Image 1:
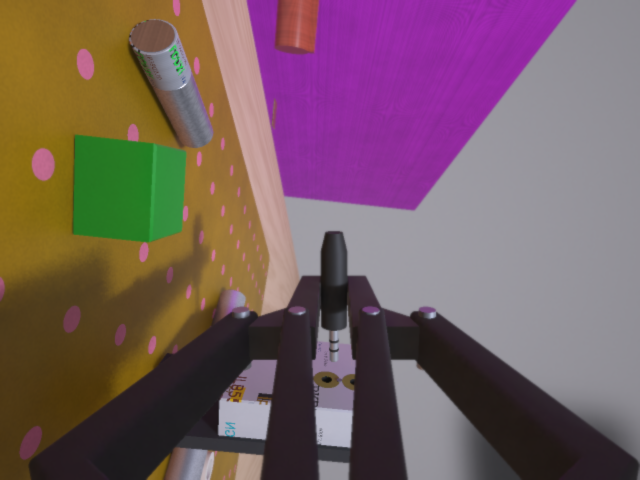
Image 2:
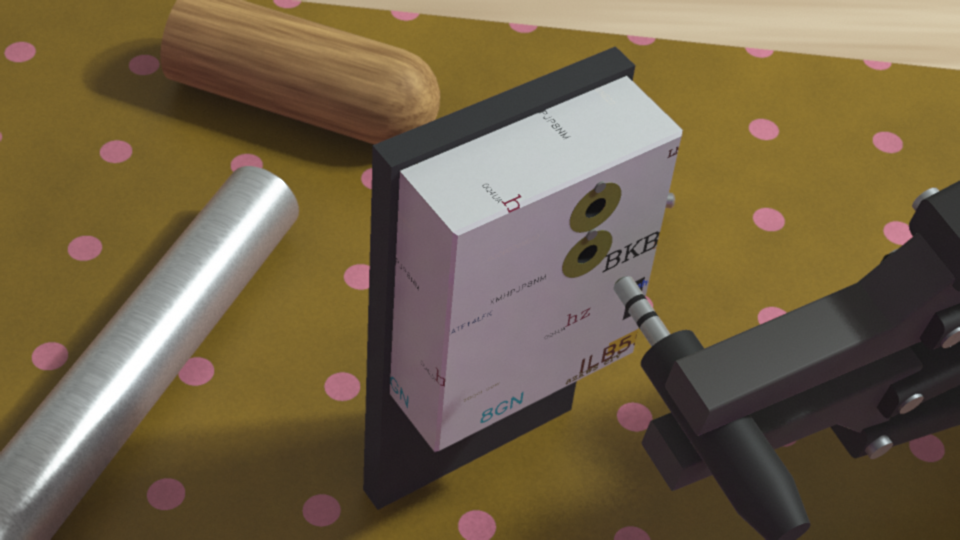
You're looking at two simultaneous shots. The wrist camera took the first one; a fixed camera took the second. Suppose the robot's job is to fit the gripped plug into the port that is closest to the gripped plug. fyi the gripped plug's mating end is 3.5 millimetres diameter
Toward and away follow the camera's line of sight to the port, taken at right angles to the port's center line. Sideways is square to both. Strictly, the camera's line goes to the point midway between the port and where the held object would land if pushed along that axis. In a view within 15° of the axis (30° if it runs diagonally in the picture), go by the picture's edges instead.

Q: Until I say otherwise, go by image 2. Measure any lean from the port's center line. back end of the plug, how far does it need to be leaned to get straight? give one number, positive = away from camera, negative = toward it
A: -2.4°

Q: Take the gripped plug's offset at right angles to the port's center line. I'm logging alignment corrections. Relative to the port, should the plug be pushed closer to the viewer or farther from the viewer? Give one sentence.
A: It should be pushed farther from the viewer.

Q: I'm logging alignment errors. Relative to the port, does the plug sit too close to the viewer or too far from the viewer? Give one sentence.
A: It sits too close to the viewer.

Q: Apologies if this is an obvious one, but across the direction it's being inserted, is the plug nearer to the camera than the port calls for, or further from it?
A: nearer

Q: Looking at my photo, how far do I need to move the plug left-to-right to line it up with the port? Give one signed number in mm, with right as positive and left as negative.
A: -1.0 mm

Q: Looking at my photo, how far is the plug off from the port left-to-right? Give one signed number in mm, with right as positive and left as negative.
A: +1.0 mm

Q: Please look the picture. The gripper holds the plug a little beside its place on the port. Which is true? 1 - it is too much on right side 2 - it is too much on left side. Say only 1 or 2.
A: 1

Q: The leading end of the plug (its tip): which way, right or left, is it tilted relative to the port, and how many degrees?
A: Right, 8.0°

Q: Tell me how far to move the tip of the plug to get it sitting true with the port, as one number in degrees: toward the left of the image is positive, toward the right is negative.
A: 8.0°
